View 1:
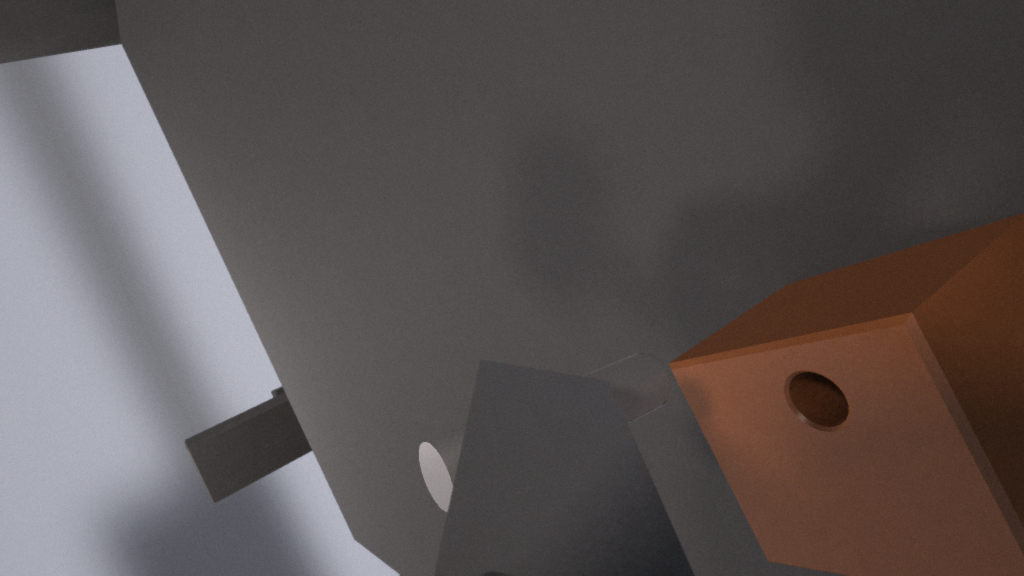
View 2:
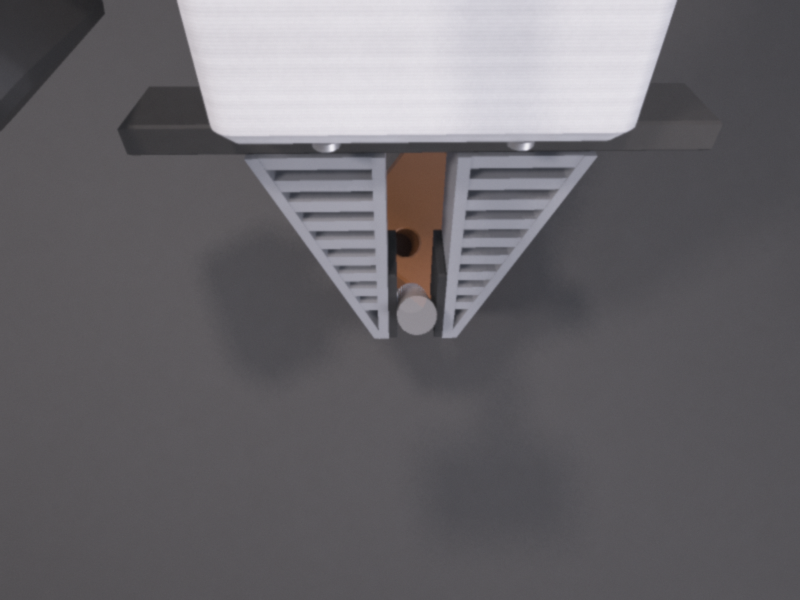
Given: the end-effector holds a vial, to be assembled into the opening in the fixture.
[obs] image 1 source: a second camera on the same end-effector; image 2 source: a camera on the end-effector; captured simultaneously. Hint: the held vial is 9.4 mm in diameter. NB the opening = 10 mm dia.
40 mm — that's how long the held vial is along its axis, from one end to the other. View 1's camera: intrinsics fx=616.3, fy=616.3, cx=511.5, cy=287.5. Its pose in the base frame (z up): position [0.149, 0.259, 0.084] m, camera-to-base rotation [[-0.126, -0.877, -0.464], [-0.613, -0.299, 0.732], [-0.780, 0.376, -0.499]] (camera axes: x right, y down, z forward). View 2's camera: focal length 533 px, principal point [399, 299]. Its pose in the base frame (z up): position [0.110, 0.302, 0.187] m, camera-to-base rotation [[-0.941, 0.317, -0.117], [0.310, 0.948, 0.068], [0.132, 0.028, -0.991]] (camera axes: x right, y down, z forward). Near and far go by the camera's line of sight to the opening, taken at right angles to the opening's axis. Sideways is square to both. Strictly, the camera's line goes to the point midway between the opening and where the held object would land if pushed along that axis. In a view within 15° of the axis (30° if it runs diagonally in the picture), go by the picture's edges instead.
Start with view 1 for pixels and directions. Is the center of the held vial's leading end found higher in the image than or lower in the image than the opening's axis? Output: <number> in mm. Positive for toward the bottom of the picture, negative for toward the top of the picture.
-18.2
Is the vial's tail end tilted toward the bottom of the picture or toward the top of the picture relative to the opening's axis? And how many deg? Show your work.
Leading end at [650, 378]
30 mm back along its center line: [499, 448]
If it were straight, that would be at [506, 476]
The difference has a component of 24.9 px toward the top of the picture
At about 7.36 px/mm, that's 24.9 / 7.36 = 3.4 mm
Its tail end leans asin(3.4 / 30) = 7° that way, so its leading end points toward the bottom of the picture
Answer: 7 degrees up
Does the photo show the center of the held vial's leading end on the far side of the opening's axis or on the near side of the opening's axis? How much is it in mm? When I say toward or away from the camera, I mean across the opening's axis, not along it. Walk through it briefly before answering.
Leading end at [650, 378], opening at [815, 401]
Gap along the axis ≈ 20.0 mm
Pushed straight in, it lands at [725, 328]
Its miss has a component of 18.8 px to the far side
Scale that way ≈ 4.28 px/mm
Offset = 18.8 / 4.28 = 4.4 mm
Answer: 4.4 mm to the far side
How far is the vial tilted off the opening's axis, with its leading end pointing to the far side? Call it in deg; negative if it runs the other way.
5
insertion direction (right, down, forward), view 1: [0.78, -0.38, 0.50]
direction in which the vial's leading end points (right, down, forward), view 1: [0.81, -0.24, 0.53]
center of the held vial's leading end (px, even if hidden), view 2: [411, 297]
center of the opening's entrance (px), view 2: [405, 242]
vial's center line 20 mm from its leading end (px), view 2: [413, 305]
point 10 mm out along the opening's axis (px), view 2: [409, 240]
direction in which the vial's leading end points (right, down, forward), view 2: [-0.01, -0.11, 0.99]
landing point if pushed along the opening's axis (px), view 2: [402, 296]
